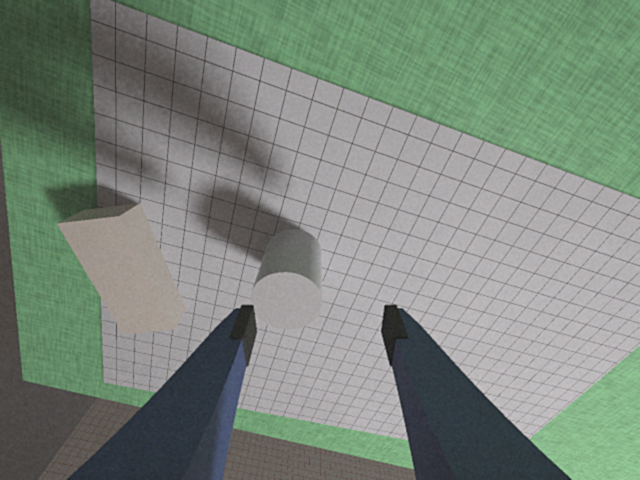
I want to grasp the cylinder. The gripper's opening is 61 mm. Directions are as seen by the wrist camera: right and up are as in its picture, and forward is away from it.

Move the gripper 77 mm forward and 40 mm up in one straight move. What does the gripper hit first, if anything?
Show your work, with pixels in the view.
Path of the gripper's tip: [319, 318] to [319, 236]
Height above the table: 78 mm to -9 mm
After 24 mm, a finger hits the cylinder at [263, 300].
Answer: The cylinder
